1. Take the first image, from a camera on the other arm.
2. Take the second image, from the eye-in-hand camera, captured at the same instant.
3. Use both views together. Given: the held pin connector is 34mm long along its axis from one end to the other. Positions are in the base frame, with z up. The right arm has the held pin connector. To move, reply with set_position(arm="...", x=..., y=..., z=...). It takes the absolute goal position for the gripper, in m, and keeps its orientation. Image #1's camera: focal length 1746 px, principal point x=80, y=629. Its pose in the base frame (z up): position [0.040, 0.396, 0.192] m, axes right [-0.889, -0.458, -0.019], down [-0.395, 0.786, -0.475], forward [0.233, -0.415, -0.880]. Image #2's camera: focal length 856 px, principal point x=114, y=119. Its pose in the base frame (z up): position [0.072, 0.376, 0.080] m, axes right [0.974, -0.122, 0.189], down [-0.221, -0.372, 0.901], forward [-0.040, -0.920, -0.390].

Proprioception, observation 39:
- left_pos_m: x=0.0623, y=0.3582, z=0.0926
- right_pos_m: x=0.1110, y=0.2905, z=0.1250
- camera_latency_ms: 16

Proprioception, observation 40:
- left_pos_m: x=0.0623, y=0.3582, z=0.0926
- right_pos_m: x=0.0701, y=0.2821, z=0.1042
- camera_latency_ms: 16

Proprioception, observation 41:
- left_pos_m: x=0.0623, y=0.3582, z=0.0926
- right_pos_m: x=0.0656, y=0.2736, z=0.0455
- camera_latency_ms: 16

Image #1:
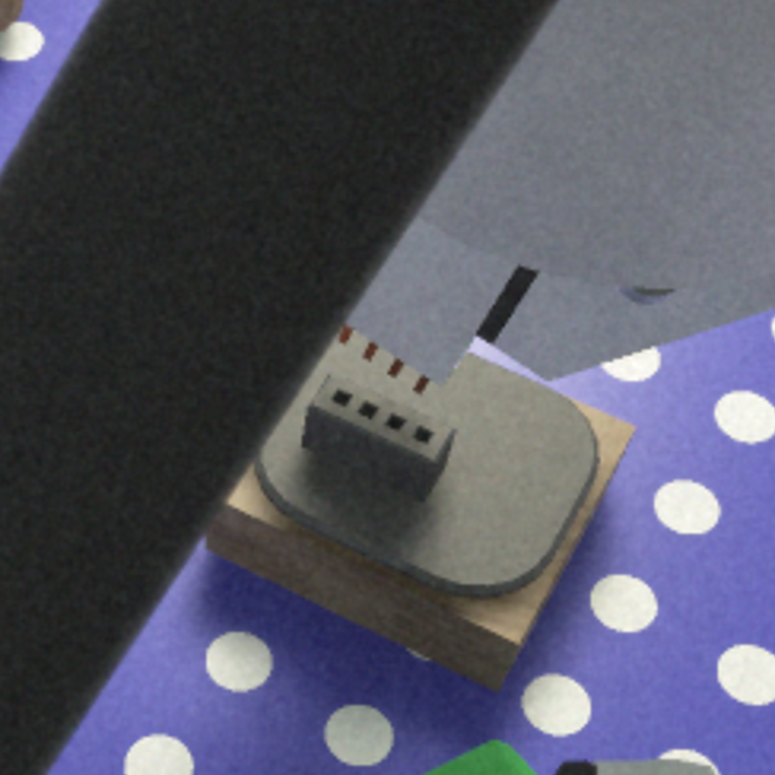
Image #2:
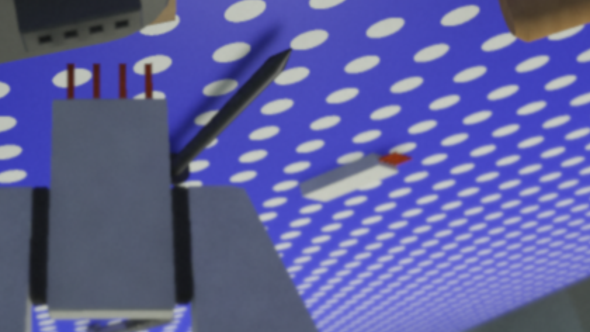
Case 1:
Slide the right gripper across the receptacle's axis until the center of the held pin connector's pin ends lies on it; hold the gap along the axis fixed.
set_position(arm="right", x=0.0632, y=0.2777, z=0.0455)
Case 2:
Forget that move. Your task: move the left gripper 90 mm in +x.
set_position(arm="left", x=0.1523, y=0.3582, z=0.0926)
